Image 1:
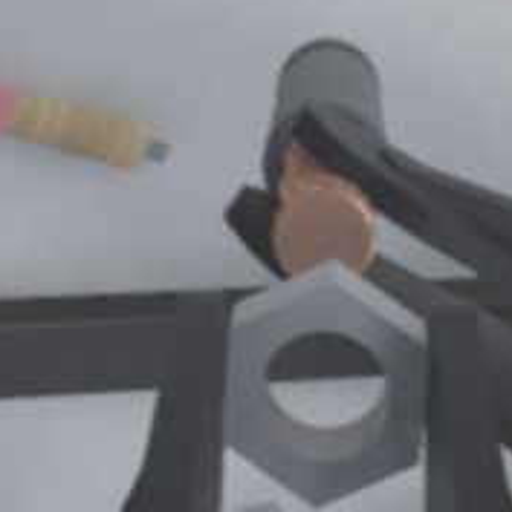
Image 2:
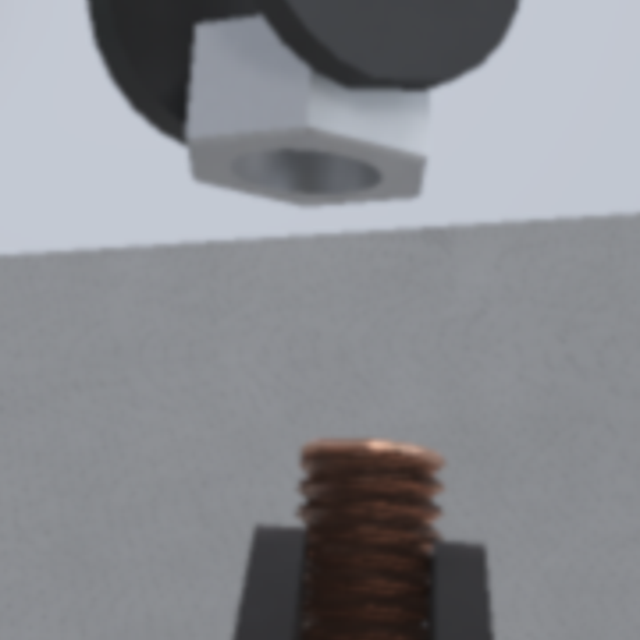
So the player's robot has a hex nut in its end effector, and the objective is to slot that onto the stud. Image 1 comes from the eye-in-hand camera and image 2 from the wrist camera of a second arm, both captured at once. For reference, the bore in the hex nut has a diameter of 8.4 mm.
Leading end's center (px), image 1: x=325, y=365
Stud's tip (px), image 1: x=324, y=238
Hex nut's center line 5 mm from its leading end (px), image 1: x=325, y=387
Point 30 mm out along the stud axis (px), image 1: x=321, y=348
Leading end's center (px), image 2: x=305, y=172
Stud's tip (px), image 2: x=372, y=451
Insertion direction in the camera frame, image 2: [-0.10, 0.91, -0.40]
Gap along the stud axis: 14.1 mm
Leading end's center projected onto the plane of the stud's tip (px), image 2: x=287, y=432
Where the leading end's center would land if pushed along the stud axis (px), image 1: x=326, y=312
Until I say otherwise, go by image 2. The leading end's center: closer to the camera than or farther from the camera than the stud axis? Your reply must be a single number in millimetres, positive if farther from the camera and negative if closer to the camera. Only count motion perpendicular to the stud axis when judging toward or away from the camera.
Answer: -3.3
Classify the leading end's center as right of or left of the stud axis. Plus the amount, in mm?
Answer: 4.5 mm left
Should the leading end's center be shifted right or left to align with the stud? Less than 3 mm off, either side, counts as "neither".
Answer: Right
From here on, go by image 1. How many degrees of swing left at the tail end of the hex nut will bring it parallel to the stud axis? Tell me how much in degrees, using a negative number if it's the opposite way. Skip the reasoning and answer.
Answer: 0
